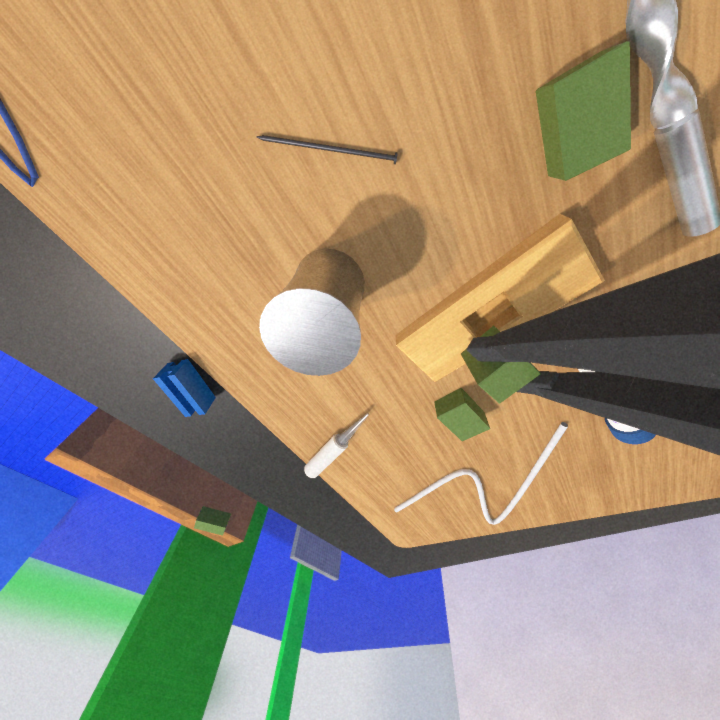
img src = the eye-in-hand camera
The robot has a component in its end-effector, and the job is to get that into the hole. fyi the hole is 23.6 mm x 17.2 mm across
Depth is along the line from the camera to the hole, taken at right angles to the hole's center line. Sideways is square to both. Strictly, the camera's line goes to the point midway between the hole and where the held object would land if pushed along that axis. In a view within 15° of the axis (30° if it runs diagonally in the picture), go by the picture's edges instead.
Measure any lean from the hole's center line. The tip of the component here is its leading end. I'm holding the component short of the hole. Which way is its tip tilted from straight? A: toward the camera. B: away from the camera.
B
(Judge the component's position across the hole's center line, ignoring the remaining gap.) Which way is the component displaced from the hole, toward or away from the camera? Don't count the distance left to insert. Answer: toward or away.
away
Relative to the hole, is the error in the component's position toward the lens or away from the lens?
Away from the lens
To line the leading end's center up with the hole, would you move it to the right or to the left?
right
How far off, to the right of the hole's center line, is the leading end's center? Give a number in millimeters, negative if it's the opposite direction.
-8.9
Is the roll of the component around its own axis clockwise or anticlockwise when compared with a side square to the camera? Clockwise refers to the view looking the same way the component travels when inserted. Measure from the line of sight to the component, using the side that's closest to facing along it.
anticlockwise
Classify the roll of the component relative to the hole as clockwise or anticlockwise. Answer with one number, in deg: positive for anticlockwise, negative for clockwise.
5
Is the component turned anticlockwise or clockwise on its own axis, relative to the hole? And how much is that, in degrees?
5 deg anticlockwise
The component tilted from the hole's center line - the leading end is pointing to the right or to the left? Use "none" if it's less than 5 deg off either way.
left
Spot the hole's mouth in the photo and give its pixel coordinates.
[491, 318]
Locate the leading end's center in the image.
[485, 348]
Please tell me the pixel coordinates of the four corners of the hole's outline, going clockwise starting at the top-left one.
[462, 321], [503, 293], [520, 316], [479, 341]
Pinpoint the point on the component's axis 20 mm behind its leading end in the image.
[499, 366]
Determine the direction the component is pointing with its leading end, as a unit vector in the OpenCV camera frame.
[0.05, -0.46, 0.89]
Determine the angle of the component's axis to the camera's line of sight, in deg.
32
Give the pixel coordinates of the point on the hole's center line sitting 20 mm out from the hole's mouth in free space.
[502, 339]
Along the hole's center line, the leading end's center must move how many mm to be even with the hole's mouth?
7.8 mm
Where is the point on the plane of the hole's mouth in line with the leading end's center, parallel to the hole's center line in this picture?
[481, 340]
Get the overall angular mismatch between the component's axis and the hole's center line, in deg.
10
